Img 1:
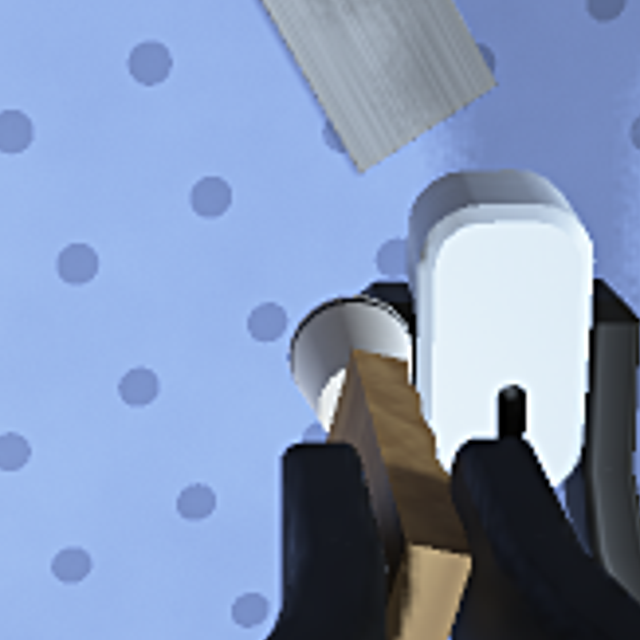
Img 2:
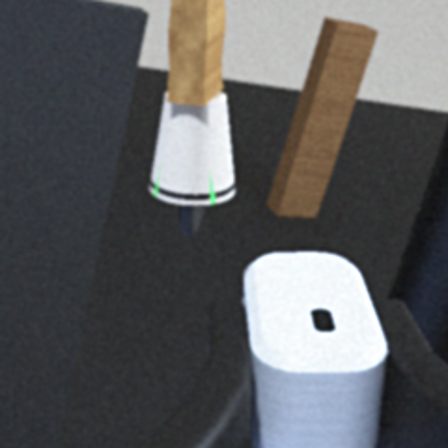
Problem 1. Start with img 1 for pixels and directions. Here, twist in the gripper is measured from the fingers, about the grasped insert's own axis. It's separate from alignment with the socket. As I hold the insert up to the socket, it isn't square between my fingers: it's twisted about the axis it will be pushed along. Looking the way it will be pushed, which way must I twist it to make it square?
Counterclockwise
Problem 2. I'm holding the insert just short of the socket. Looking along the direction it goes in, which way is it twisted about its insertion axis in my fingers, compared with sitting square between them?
Clockwise
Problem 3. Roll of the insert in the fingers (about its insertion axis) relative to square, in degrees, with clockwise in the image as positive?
14°
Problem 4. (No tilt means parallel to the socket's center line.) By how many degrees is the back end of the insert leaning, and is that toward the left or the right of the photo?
3°, toward the right.
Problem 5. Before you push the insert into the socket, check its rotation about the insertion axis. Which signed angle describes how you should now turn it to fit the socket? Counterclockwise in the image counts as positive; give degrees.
+14°
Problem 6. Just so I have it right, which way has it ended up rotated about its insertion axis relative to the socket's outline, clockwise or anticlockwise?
Clockwise
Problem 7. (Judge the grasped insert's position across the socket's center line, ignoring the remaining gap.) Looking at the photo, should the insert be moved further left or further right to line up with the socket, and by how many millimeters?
Further right, 13.9 mm
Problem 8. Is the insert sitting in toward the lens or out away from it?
in
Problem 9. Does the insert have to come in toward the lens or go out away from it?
out
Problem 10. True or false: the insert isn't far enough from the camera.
True
